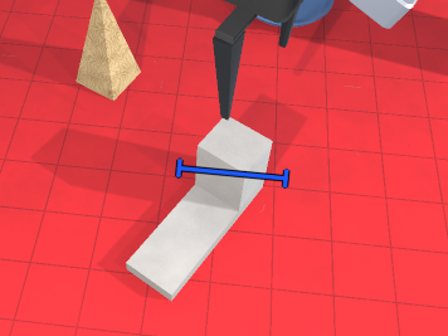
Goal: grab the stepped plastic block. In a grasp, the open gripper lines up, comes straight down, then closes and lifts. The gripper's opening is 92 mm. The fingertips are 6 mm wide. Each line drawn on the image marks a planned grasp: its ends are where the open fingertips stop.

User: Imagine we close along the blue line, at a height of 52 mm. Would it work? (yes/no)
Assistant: no
